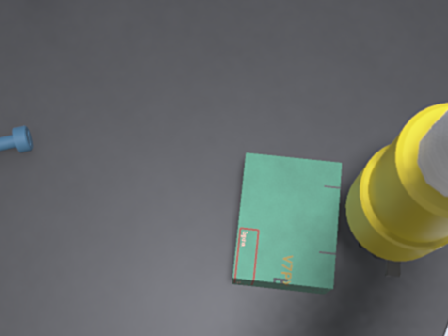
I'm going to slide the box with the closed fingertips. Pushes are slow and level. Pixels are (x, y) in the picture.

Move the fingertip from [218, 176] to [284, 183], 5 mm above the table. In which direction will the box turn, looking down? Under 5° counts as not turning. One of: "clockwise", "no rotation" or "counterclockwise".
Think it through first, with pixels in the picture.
In the picture, it goes mostly right.
The center of mass is at [285, 224]. Projected to the push's height, it's at [283, 229].
The push's line passes above the center of mass.
Pushing right, above the center of mass, turns it clockwise.
Answer: clockwise
